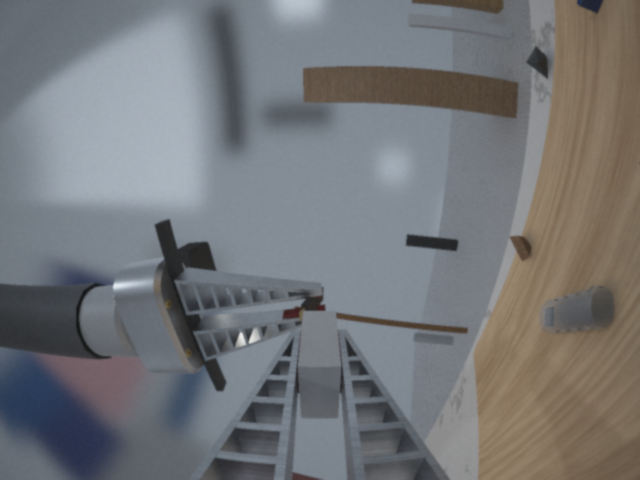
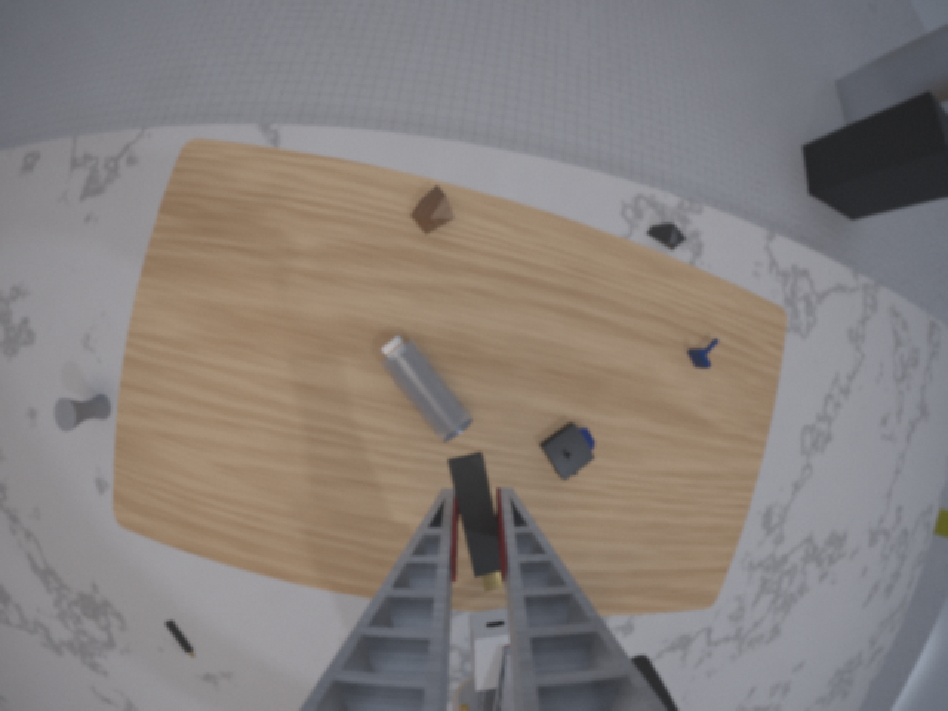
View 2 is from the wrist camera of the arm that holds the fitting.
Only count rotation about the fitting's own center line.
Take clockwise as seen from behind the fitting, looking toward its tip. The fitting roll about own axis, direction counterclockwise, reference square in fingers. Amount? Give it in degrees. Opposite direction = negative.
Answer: 9
